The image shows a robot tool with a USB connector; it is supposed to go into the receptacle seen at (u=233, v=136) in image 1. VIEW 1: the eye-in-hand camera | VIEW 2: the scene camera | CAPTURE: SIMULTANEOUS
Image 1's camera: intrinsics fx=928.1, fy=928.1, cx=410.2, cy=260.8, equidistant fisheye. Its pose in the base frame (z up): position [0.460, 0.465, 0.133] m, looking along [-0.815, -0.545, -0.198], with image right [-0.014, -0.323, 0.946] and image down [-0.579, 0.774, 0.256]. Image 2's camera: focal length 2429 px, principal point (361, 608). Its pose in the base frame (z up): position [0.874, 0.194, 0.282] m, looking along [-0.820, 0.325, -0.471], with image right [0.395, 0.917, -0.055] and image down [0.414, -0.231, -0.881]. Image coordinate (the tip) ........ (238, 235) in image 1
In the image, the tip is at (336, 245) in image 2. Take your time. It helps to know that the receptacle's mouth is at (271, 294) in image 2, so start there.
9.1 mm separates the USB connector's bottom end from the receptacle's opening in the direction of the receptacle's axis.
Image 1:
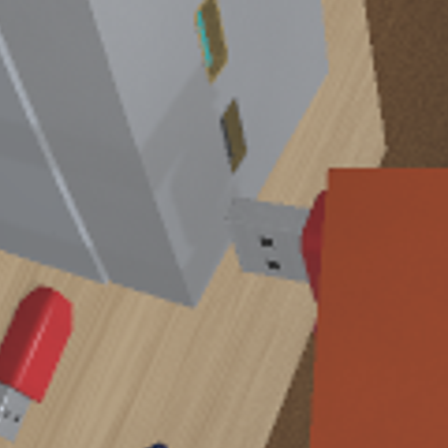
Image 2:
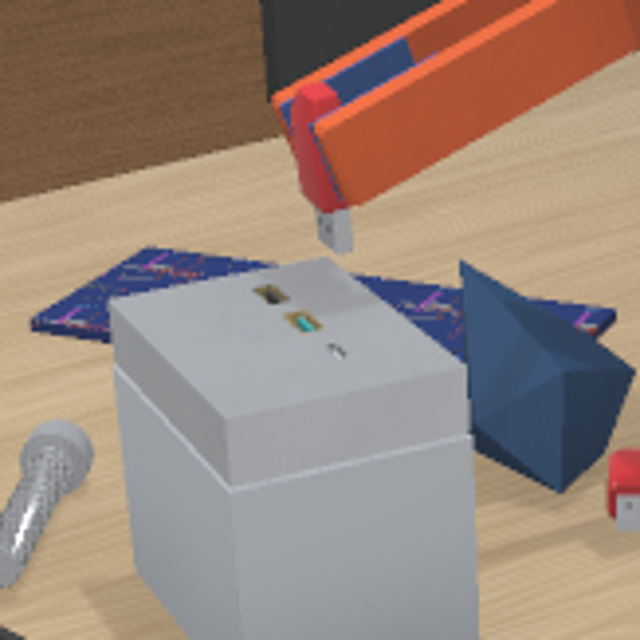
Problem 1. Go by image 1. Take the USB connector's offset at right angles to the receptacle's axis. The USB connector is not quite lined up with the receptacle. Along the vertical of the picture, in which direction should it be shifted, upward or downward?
Upward

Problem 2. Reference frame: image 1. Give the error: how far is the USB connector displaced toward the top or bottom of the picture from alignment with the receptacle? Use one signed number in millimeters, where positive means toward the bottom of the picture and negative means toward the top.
+14 mm
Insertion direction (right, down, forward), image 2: [0.06, 0.88, 0.47]
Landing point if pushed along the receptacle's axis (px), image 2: (338, 281)
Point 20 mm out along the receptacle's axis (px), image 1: (352, 165)
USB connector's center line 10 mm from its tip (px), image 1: (303, 246)
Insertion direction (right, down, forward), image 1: [-0.95, -0.26, 0.20]
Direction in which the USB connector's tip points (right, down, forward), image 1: [-0.97, -0.16, 0.19]
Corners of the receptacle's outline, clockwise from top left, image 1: (234, 96), (246, 152), (233, 175), (219, 119)

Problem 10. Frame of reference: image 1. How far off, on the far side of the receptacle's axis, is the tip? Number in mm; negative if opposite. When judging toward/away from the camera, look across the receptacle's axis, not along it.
-10
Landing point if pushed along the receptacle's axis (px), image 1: (182, 219)
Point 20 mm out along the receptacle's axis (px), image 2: (265, 214)

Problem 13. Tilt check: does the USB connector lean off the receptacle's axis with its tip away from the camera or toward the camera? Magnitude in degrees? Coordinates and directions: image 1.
Toward, 1°
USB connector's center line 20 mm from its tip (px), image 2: (326, 167)

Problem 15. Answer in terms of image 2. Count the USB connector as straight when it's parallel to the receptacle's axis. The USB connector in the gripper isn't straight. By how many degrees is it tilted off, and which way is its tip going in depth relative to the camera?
4°, tip away from the camera

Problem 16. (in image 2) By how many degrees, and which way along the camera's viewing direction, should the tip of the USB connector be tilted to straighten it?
4° toward the camera
